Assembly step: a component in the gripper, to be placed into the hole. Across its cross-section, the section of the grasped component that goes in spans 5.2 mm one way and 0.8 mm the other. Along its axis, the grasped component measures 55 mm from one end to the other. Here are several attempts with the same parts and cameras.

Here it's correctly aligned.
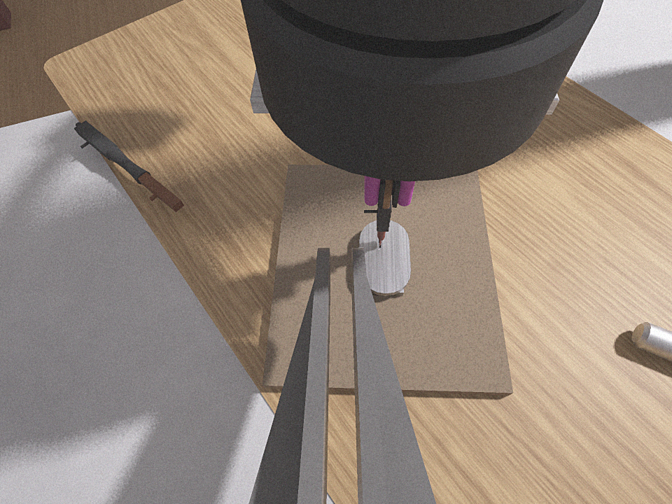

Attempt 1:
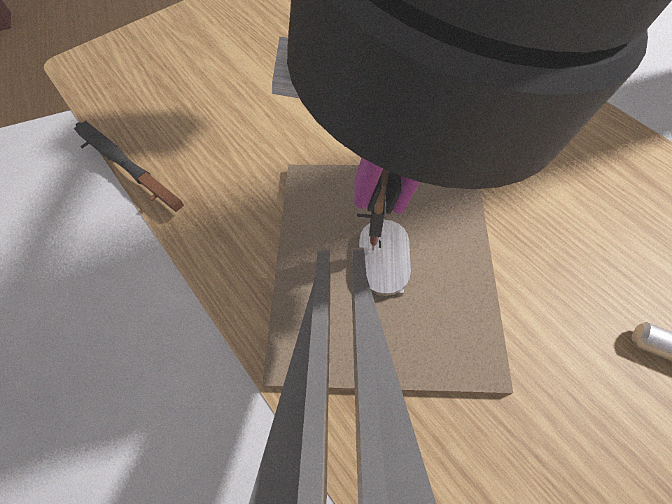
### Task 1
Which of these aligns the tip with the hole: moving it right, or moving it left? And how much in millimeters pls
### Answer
Right, 3.2 mm
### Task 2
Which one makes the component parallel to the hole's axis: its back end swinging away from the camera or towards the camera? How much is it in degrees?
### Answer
0°
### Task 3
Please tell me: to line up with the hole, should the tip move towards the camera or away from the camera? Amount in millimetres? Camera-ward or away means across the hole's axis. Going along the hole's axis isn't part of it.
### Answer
Away, 4.0 mm
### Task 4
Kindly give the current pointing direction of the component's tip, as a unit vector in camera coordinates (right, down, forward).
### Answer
[0.01, 0.48, 0.88]

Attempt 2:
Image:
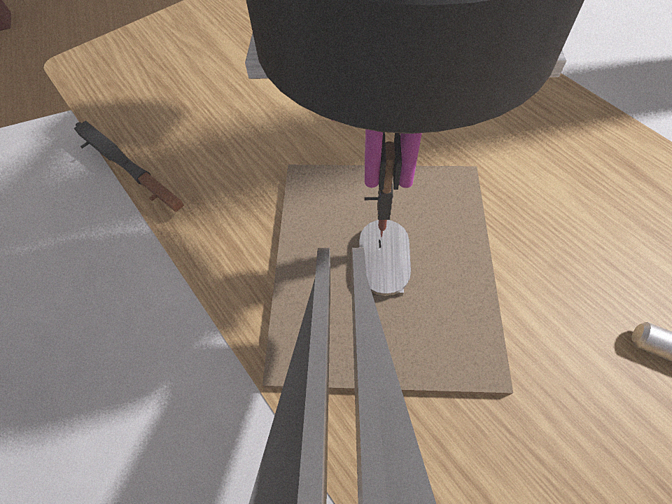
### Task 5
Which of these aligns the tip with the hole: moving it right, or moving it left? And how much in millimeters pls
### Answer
Left, 0.1 mm
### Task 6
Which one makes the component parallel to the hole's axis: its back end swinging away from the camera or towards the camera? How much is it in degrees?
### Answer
Towards, 3°
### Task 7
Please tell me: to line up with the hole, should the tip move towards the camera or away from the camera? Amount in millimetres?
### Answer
Towards, 0.1 mm
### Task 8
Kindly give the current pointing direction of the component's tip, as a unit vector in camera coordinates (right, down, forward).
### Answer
[0.03, 0.53, 0.85]

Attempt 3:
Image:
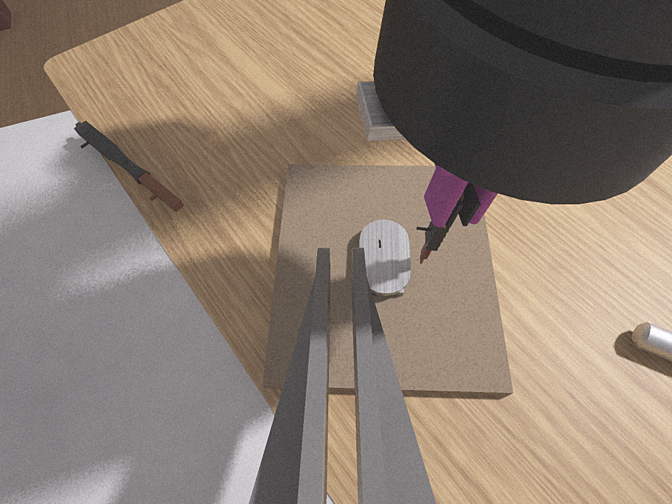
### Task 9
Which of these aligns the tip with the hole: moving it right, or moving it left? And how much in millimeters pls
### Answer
Left, 21.6 mm
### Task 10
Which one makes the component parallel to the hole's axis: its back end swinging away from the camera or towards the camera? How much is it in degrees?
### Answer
Towards, 4°
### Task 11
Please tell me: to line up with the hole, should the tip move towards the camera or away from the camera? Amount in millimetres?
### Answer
Away, 4.6 mm
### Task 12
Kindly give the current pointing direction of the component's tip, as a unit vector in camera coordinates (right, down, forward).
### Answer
[-0.09, 0.51, 0.86]

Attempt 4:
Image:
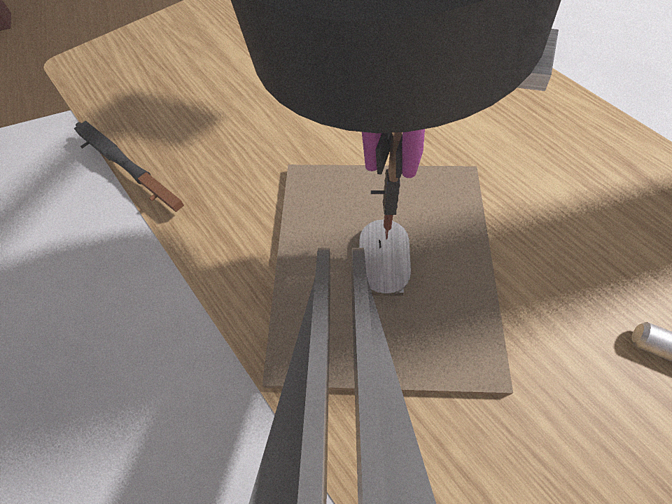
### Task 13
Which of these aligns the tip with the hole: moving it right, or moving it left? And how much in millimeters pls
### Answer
Left, 2.6 mm
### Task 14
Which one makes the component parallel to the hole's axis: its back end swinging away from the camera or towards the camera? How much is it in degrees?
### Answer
Towards, 15°
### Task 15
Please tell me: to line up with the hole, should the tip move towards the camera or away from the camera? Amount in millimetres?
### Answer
Away, 1.8 mm
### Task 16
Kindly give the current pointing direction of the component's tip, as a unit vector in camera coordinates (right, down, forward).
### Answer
[0.01, 0.69, 0.72]

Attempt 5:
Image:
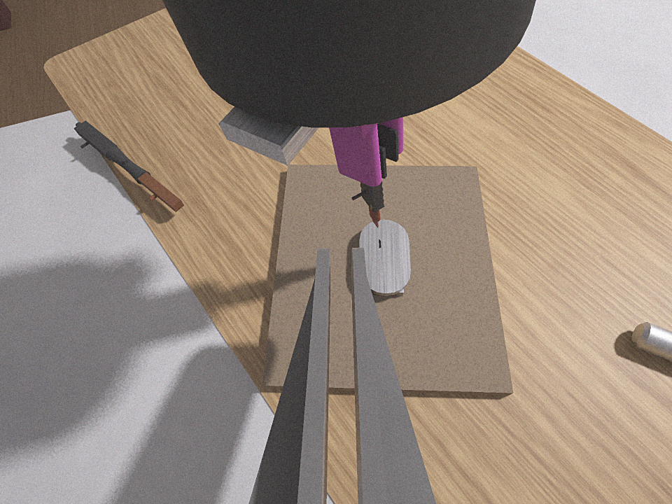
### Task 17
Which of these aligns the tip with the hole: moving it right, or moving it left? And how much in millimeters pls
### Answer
Right, 2.9 mm
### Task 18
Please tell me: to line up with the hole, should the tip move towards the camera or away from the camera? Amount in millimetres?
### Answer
Away, 3.2 mm
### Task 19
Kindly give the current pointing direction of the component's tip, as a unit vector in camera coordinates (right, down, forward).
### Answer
[0.15, 0.48, 0.87]

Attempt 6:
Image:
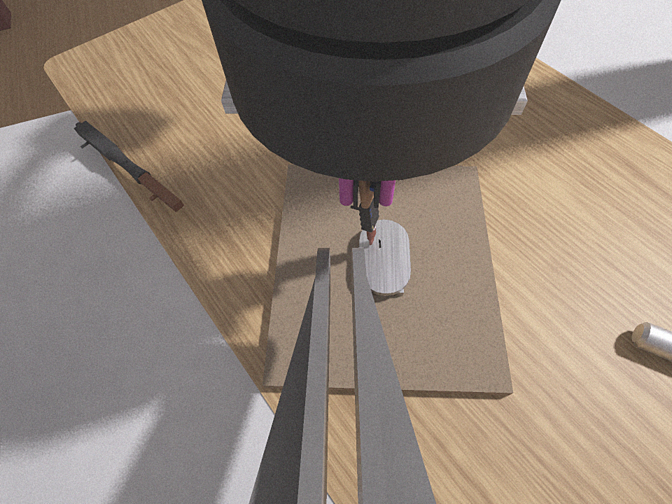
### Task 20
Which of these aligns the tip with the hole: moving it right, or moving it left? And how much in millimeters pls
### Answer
Right, 3.9 mm
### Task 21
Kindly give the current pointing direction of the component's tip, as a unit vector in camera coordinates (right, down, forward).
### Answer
[0.12, 0.48, 0.87]
